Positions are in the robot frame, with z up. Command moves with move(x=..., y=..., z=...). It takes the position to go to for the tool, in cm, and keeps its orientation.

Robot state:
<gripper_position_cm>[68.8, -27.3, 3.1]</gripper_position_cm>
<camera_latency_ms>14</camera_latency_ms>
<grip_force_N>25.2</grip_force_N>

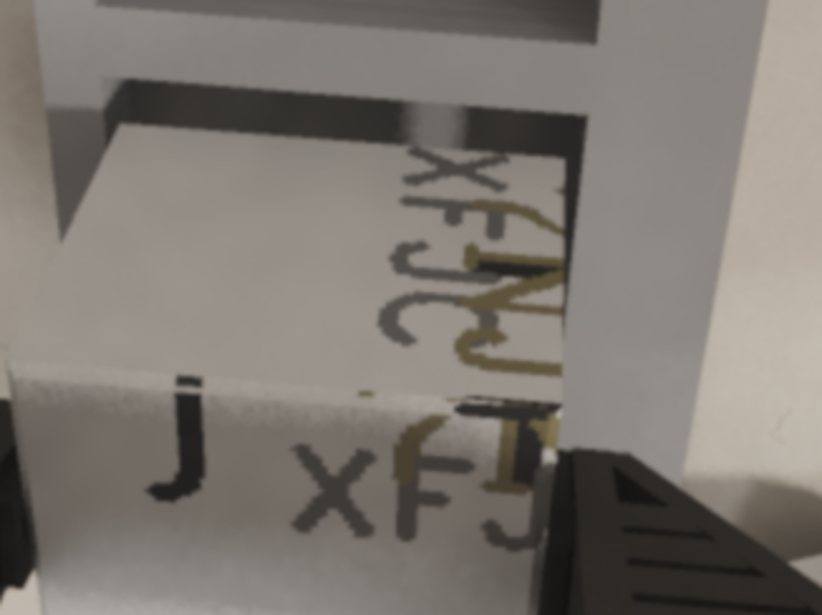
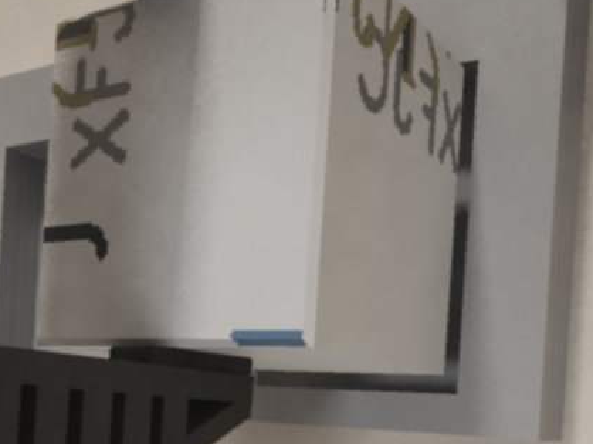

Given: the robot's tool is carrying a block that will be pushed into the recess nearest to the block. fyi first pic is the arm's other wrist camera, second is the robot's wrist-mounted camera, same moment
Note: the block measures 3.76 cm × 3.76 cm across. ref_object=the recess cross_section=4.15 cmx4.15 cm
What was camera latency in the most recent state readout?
14 ms
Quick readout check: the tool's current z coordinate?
3.1
